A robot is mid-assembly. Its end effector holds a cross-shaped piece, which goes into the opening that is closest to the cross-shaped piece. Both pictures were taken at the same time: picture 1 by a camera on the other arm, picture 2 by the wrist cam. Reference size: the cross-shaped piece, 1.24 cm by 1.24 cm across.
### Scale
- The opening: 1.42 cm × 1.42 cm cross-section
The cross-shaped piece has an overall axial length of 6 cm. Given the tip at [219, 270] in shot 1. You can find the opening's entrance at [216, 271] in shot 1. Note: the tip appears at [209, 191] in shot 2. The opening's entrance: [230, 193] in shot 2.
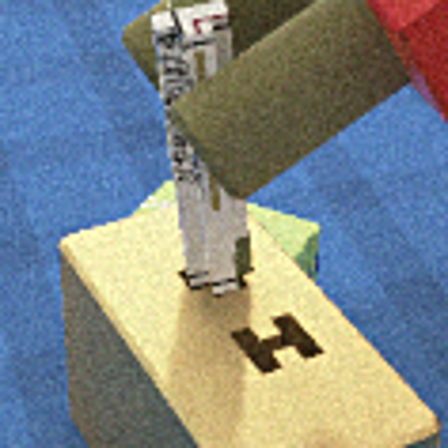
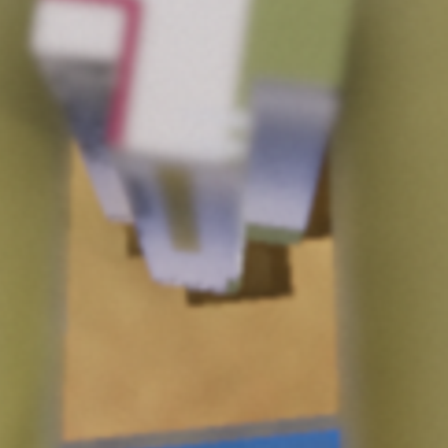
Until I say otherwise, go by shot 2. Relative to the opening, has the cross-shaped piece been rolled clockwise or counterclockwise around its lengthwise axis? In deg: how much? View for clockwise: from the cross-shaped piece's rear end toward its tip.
14° clockwise
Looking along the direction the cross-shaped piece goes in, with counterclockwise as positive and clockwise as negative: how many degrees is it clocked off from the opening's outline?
-14°
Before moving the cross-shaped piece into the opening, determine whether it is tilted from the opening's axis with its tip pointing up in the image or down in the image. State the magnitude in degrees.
7° down
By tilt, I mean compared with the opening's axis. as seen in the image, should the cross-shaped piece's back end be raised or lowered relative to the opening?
it should be lowered.
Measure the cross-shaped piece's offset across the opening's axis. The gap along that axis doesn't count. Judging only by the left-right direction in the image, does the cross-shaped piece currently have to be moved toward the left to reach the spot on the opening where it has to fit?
No
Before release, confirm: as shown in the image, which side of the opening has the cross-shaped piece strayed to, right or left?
Left
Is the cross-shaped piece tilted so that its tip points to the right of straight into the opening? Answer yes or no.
yes
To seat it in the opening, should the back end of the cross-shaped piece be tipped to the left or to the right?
right
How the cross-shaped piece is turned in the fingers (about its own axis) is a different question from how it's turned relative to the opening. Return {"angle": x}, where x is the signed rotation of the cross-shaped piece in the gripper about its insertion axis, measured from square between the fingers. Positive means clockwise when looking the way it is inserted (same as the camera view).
{"angle": 8}
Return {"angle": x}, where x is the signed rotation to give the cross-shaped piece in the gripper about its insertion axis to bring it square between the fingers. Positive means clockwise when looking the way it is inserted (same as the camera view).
{"angle": -8}
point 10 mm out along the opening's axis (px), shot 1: [216, 230]
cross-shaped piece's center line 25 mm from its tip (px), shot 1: [207, 172]
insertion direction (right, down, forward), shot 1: [-0.04, 0.86, 0.51]
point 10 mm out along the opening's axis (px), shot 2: [241, 192]
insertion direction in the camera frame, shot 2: [-0.06, 0.09, 0.99]
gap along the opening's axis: 1.4 mm
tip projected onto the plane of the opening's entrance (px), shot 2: [207, 192]
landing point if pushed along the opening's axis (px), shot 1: [218, 276]
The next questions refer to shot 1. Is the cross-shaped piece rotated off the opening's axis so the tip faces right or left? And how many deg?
5° right
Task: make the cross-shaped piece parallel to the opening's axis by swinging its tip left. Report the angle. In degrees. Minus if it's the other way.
5
